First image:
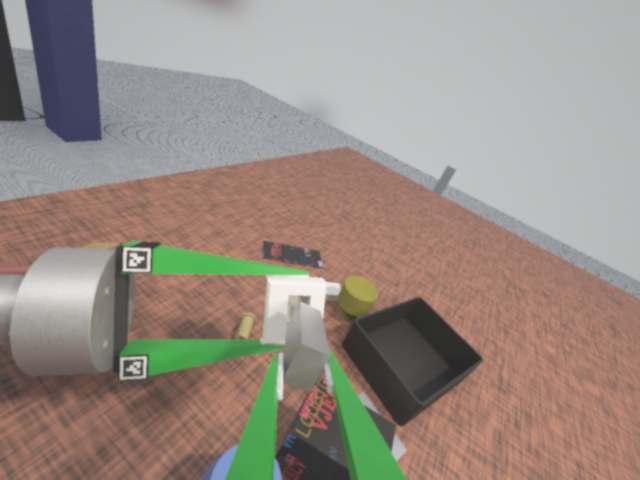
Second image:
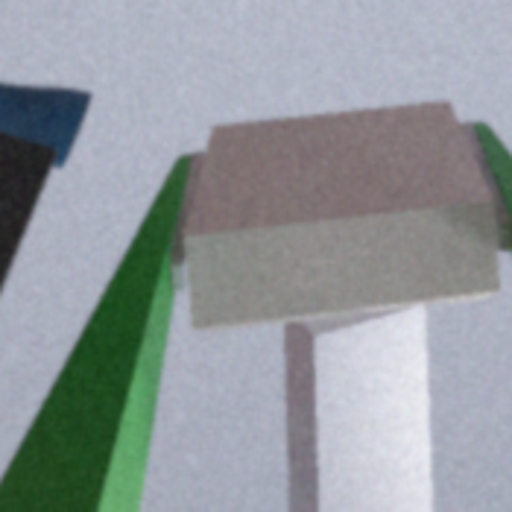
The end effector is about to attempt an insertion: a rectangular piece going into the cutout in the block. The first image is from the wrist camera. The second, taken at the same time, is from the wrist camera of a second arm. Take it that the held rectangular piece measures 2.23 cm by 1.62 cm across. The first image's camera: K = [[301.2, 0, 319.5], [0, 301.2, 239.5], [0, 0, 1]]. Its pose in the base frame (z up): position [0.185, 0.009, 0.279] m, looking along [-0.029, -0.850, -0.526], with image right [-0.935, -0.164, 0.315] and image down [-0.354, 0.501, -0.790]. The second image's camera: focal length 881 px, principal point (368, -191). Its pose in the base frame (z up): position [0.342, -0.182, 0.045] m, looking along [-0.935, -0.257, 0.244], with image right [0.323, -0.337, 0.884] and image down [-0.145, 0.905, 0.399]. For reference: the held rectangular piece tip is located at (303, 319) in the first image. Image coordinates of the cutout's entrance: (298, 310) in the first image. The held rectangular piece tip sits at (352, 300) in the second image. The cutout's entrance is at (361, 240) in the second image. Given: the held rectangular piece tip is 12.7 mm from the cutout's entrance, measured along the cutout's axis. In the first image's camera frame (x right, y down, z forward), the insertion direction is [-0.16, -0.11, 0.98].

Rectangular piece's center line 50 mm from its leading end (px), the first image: (305, 358)
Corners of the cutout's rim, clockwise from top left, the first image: (288, 294), (311, 295), (308, 325), (285, 324)
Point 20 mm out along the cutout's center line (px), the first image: (301, 320)
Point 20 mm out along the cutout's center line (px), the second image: (370, 344)
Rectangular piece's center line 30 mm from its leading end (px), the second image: (357, 462)
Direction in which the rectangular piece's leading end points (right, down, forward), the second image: [-0.03, -1.00, 0.04]
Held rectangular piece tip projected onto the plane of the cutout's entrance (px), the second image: (347, 235)
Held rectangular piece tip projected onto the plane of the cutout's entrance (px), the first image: (301, 313)
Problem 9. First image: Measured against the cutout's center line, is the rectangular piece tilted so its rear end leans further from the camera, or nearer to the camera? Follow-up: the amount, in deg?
Further, 1°
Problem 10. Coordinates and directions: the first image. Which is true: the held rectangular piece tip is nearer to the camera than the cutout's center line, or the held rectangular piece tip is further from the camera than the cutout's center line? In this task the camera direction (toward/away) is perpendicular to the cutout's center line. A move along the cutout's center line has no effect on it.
Further
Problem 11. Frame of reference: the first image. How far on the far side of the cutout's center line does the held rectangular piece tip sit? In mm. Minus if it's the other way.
3.3
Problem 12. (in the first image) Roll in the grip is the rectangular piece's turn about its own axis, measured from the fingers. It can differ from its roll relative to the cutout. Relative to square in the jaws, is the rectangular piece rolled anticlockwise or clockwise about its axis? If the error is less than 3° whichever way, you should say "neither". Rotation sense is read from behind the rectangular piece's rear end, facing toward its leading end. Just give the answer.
Clockwise
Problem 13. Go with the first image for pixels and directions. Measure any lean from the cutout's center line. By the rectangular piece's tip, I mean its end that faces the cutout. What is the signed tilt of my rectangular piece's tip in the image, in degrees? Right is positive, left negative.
6°
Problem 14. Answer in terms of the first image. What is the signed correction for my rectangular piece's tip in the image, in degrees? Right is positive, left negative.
-6°
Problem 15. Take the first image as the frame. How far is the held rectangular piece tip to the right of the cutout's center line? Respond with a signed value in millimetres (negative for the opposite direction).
1.5
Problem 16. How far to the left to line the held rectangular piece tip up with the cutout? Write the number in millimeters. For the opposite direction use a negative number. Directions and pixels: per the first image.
1.5
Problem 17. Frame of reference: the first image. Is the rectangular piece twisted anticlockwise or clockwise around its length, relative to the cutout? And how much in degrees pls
Clockwise, 22°
